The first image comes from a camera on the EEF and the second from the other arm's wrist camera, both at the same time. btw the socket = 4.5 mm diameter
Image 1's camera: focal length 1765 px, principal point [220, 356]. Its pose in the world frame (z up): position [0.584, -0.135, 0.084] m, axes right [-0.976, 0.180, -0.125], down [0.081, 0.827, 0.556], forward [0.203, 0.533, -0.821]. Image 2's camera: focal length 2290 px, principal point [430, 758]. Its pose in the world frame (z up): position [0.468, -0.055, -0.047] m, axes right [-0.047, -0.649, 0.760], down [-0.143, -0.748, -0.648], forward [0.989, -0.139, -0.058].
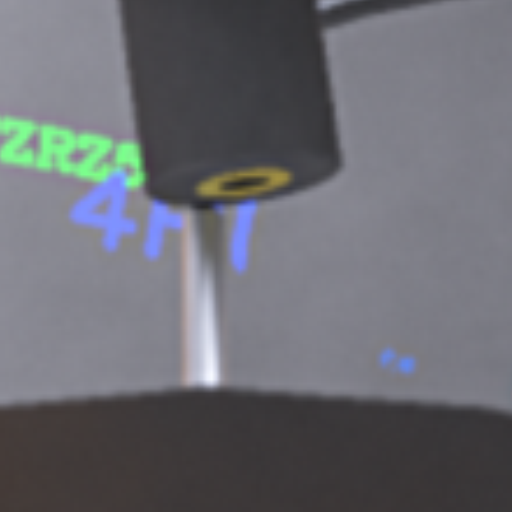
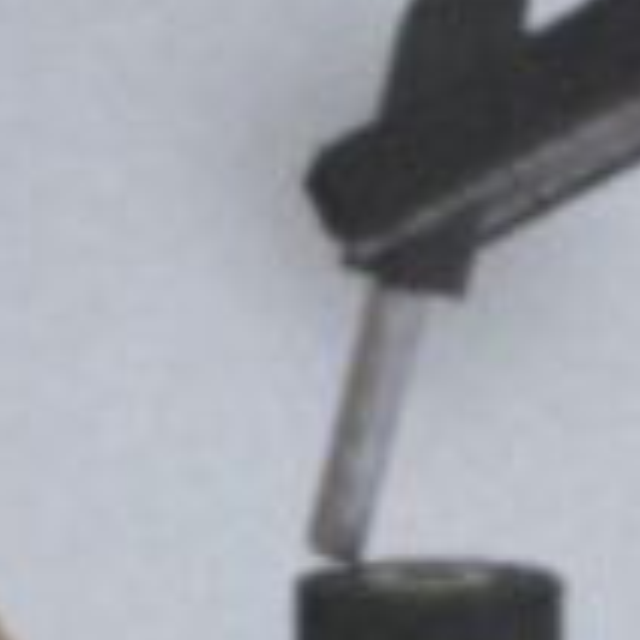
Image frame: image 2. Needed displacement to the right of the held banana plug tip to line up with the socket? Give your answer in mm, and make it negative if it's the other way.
+6.2
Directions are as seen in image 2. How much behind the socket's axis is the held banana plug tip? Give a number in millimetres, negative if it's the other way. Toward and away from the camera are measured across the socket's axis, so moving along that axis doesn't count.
+4.8
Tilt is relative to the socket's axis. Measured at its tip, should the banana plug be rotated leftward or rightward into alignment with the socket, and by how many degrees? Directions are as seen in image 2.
Rightward, 15°
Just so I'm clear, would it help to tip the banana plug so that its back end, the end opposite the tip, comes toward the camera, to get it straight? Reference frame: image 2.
Yes
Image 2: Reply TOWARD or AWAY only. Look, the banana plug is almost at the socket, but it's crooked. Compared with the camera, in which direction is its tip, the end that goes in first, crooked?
TOWARD
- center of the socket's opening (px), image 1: [244, 183]
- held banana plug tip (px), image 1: [203, 212]
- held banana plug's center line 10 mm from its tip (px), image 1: [204, 315]
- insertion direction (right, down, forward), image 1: [-0.14, -0.98, 0.14]
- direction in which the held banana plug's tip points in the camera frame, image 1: [-0.01, -0.93, 0.37]
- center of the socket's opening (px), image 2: [428, 576]
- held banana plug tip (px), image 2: [331, 558]
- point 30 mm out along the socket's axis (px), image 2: [426, 78]
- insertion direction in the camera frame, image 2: [0.01, 0.97, 0.22]
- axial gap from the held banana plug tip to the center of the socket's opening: 0.5 mm
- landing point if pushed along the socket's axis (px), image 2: [331, 566]
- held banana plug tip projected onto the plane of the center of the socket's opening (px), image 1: [203, 206]
